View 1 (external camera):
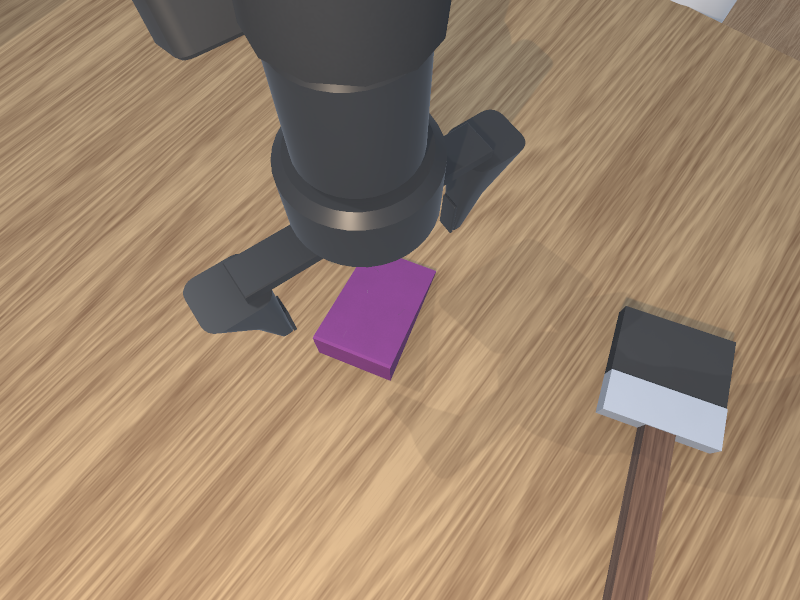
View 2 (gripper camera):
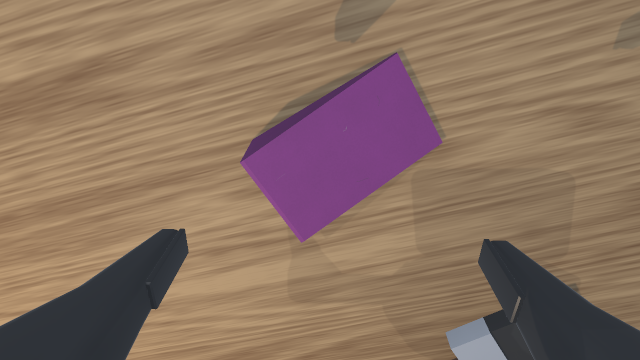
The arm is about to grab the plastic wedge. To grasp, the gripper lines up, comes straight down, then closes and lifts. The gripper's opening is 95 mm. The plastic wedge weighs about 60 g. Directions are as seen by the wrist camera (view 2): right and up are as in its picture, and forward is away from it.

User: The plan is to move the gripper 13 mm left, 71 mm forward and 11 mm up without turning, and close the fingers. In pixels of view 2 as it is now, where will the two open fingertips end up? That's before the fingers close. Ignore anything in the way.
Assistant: (211, 197) and (396, 203)

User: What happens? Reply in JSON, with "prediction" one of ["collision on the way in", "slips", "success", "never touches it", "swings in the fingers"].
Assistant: {"prediction": "slips"}

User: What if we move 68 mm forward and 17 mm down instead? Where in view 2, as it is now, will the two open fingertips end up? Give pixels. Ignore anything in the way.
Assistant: (234, 252) and (422, 258)

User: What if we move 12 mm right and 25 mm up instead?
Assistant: (224, 162) and (517, 171)

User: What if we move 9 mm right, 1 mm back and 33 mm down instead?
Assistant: (215, 344) and (511, 355)
